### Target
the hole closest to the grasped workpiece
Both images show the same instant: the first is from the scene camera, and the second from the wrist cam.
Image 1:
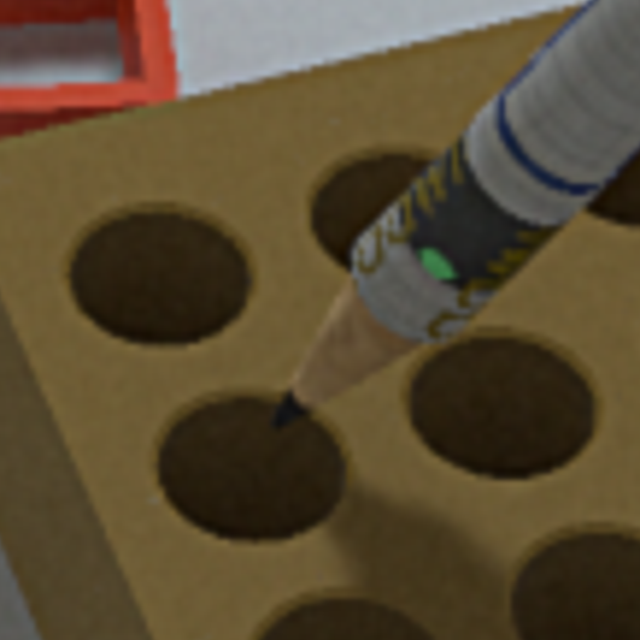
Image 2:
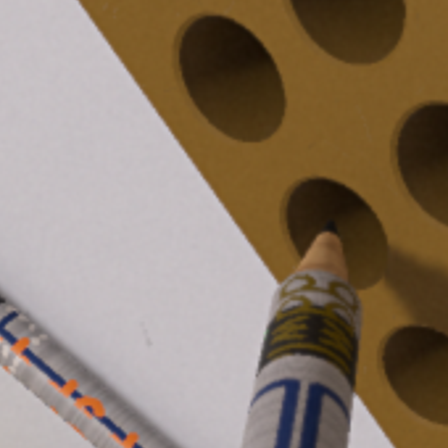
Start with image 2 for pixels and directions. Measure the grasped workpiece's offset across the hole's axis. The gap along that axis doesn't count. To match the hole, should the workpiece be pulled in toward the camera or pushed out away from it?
Pushed out
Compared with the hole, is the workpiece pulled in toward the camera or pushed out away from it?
Pulled in
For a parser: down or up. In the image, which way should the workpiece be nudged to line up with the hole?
down
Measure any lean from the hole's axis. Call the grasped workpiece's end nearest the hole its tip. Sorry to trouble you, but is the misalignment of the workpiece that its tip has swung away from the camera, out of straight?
Yes
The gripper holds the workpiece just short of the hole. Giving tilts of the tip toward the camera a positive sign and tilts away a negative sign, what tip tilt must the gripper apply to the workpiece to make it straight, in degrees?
+23°
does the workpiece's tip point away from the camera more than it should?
yes
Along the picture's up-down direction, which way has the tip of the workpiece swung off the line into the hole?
Upward
